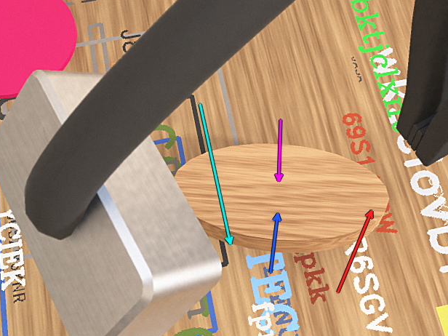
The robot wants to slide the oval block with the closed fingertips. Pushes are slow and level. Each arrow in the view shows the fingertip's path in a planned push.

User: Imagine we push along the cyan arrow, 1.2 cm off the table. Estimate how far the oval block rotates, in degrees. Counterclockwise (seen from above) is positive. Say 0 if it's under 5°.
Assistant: 47
